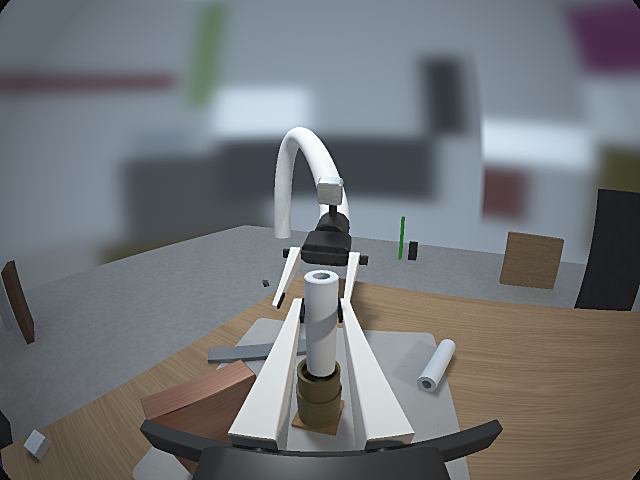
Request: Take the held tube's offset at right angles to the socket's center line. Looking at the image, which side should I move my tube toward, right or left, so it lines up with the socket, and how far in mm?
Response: Left, 1.7 mm
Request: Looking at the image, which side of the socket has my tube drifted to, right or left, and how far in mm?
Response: Right, 1.7 mm
